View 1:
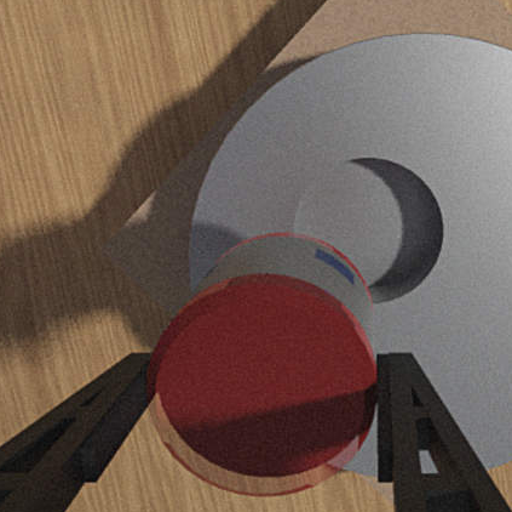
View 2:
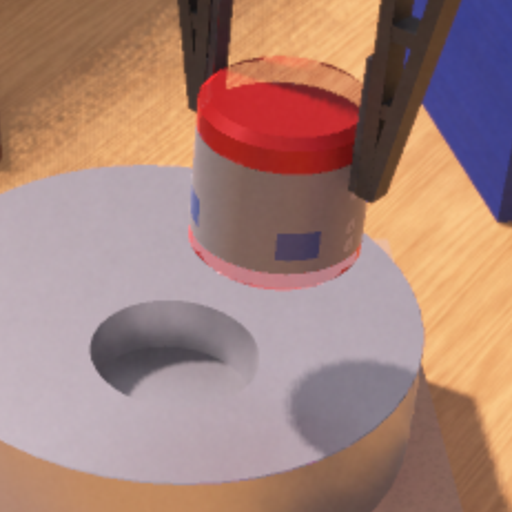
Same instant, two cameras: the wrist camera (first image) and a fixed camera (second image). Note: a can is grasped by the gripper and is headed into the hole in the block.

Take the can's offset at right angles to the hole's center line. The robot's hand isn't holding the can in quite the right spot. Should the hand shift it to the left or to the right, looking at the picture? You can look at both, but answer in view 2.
It should shift it to the left.
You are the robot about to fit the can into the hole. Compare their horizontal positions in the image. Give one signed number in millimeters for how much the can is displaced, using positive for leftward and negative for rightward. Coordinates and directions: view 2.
-18.9 mm
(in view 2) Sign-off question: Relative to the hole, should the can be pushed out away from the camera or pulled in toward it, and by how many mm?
Out away from the camera, 2.9 mm
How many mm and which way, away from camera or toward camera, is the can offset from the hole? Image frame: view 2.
2.9 mm toward the camera.
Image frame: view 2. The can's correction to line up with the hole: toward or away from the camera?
Away
